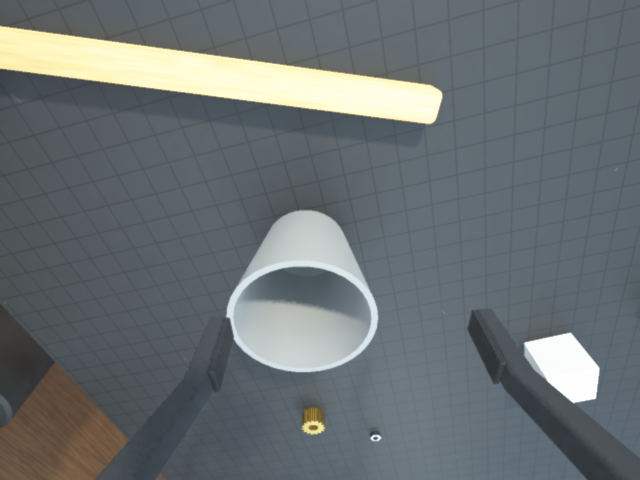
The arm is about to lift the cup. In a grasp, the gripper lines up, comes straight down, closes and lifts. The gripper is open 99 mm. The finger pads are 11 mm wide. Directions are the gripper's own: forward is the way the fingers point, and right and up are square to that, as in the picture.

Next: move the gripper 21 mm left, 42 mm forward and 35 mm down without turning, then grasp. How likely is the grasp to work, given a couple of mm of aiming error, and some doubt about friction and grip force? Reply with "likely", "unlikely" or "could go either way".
likely

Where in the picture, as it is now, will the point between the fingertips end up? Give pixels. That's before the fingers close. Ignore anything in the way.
[307, 316]

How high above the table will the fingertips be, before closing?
71 mm

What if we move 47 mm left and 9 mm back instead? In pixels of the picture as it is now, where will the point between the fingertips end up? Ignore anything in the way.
[233, 343]

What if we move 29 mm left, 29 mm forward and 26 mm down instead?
[289, 321]

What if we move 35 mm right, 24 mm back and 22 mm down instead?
[445, 405]

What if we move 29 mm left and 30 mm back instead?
[273, 387]

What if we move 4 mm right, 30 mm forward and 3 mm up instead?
[354, 273]

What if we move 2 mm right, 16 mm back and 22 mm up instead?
[361, 308]

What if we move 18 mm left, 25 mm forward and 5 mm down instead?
[309, 295]

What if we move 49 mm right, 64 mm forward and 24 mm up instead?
[433, 200]
